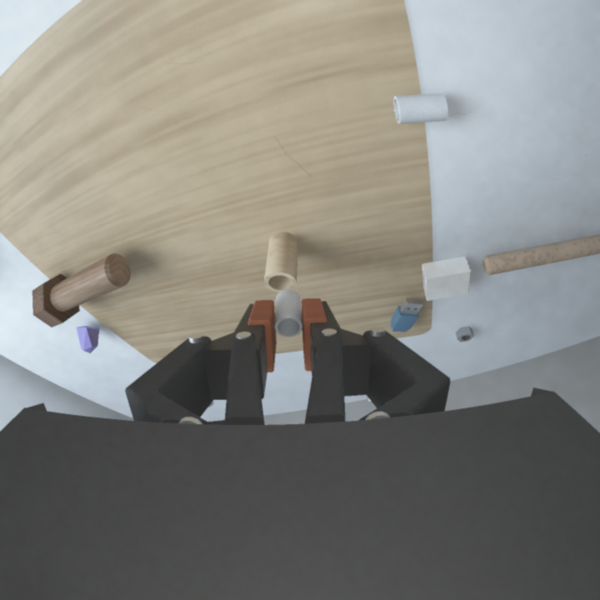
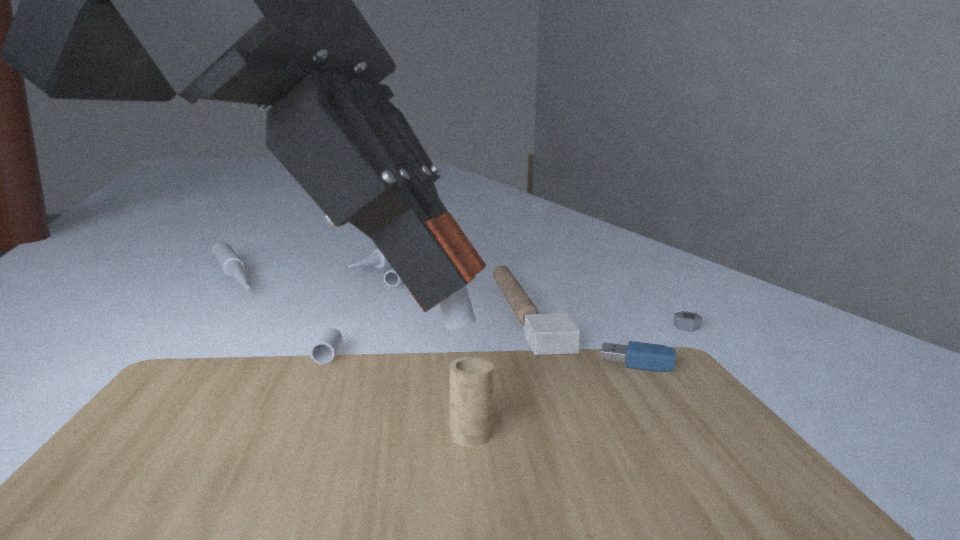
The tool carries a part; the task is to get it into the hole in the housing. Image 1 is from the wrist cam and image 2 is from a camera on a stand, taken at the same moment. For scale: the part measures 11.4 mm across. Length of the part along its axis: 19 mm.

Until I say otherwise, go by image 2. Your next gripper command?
Tilt the part's rear end 16.2° right and 7.7° to the near side, pivoting on its tip. Move the part 3.9 mm right and 5.7 mm to the near side. Then guide it straight in.
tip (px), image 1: (288, 299)
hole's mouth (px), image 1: (280, 282)
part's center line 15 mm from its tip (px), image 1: (288, 321)
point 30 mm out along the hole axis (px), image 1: (276, 336)
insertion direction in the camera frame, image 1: [0.03, -0.82, 0.58]
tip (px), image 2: (461, 324)
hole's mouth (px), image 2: (471, 365)
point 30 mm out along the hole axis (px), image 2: (472, 286)
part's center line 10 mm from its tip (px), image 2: (453, 298)
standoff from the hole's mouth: 13.8 mm
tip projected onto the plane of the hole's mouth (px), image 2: (460, 359)
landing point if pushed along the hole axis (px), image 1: (289, 276)
